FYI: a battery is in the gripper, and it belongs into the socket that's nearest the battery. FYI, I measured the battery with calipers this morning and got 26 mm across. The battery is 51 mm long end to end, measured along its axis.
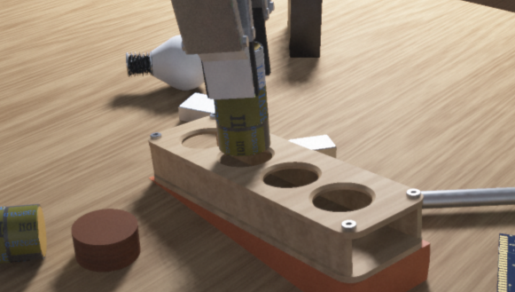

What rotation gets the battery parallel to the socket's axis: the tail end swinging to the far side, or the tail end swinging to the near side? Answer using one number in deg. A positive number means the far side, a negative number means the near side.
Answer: 0
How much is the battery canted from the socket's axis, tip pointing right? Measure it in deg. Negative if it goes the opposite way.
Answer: 0
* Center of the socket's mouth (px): [245, 155]
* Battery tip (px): [244, 146]
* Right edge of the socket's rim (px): [272, 152]
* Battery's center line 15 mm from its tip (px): [242, 117]
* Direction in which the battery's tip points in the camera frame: [0.06, 0.88, 0.46]
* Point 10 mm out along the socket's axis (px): [243, 136]
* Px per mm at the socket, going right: 2.0
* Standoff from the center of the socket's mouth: 4.8 mm
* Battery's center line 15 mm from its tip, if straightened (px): [242, 117]
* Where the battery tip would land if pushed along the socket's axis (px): [245, 154]
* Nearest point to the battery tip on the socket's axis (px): [244, 146]
